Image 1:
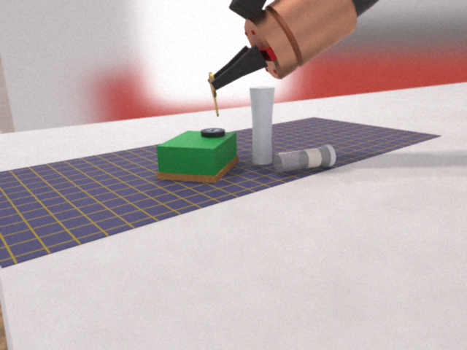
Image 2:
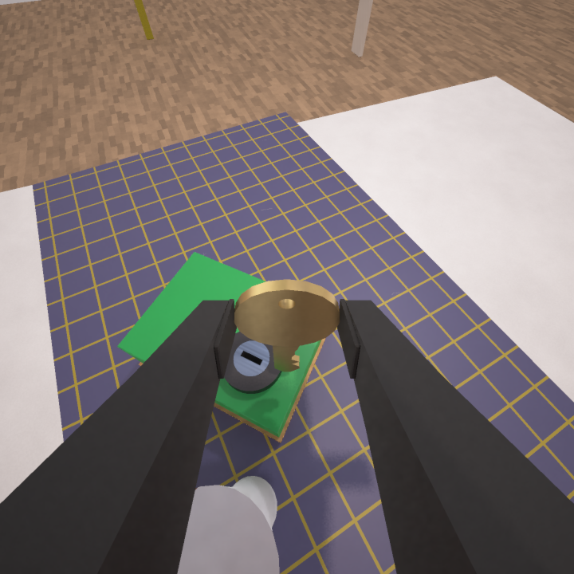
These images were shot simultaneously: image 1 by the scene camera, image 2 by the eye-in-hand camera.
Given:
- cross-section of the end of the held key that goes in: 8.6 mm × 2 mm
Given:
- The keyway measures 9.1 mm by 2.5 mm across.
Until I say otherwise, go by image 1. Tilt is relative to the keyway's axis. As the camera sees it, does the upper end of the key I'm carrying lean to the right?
No
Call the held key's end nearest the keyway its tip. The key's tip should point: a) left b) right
a
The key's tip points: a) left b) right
b
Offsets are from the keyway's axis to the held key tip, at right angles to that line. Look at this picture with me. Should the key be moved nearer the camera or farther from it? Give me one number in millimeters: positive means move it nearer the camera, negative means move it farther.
+15 mm
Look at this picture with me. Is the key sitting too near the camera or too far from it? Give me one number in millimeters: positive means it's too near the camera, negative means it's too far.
-15 mm
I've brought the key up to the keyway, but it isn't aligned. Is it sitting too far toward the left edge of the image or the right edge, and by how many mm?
The right edge, 6 mm
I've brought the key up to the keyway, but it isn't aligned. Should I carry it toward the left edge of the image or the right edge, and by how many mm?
The left edge, 6 mm
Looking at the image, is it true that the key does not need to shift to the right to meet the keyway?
Yes
